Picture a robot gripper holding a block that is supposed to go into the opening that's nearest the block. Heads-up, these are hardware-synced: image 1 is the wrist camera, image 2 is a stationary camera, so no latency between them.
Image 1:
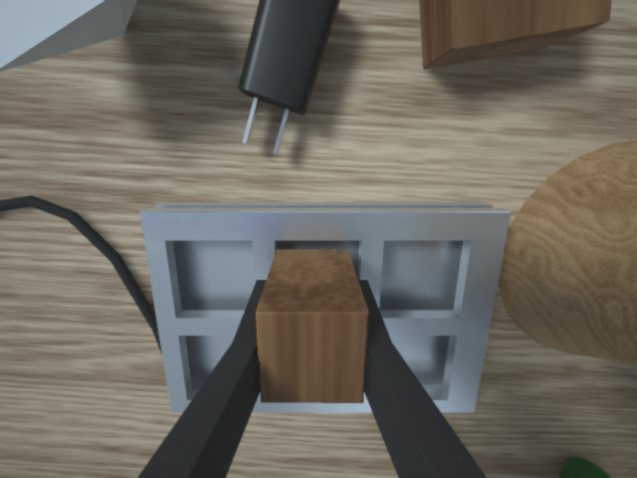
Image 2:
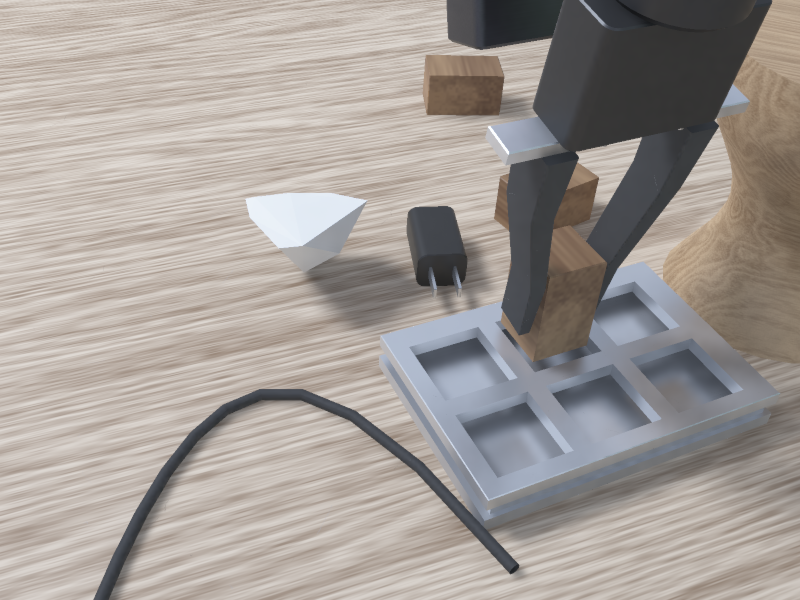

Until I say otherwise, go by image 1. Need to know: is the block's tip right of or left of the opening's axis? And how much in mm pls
2.5 mm left
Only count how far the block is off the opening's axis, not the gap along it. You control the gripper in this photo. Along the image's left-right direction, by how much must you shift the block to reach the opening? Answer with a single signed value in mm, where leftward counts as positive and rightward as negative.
-2.5 mm
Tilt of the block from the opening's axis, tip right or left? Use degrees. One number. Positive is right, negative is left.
0
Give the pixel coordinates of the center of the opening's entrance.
(318, 280)
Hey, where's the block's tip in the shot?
(312, 281)
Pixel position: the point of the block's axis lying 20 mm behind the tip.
(312, 305)
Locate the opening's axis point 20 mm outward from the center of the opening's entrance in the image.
(319, 303)
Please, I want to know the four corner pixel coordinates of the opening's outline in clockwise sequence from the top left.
(274, 240), (362, 240), (358, 317), (277, 317)
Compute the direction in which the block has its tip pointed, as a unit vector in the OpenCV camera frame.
[0.00, -0.28, 0.96]
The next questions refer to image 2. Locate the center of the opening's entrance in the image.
(547, 336)
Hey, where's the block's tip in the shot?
(543, 334)
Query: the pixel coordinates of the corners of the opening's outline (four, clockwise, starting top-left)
(494, 322), (559, 303), (601, 351), (534, 372)
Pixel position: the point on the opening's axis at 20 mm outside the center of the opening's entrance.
(554, 304)
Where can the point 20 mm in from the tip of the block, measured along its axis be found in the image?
(549, 302)
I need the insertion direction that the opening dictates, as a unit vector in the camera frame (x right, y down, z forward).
[-0.05, 0.76, 0.65]
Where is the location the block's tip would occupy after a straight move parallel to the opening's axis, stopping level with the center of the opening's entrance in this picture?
(542, 337)
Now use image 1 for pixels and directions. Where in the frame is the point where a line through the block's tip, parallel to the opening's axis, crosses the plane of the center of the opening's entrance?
(312, 279)
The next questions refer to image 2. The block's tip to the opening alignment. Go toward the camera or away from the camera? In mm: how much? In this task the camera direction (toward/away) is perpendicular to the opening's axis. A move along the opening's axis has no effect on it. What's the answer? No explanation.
1.3 mm away
